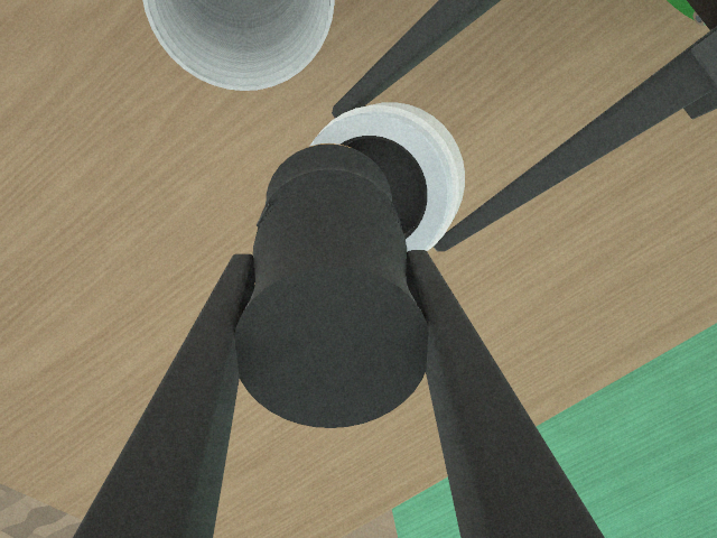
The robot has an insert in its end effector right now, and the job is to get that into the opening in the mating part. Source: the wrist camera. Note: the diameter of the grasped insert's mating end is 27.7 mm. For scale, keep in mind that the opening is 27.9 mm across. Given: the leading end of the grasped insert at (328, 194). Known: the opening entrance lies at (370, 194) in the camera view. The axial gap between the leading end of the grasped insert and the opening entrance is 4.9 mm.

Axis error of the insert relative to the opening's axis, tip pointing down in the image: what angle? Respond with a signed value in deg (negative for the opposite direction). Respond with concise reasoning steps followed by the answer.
Tip at (328, 194)
50 mm back along its center line: (331, 298)
If it were straight, that would be at (243, 246)
The difference has a component of 50.3 px down in the image
At about 5.26 px/mm, that's 50.3 / 5.26 = 9.6 mm
Its rear end leans asin(9.6 / 50) = 11° that way, so its tip points up in the image
Answer: -11
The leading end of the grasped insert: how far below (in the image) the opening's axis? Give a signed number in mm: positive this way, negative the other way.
-0.2
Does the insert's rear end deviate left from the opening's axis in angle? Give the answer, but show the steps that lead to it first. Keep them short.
Tip at (328, 194)
50 mm back along its center line: (331, 298)
If it were straight, that would be at (243, 246)
The difference has a component of 79.3 px right
At about 5.2 px/mm, that's 79.3 / 5.2 = 15.2 mm
Its rear end leans asin(15.2 / 50) = 18° that way, so its tip points left
Answer: No
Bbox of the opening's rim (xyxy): [319, 138, 424, 246]
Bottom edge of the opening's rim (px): (370, 246)
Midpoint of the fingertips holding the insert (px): (330, 266)
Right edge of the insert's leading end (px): (380, 191)
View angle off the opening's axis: 18°
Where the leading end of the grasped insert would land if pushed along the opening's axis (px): (334, 191)
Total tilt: 21°
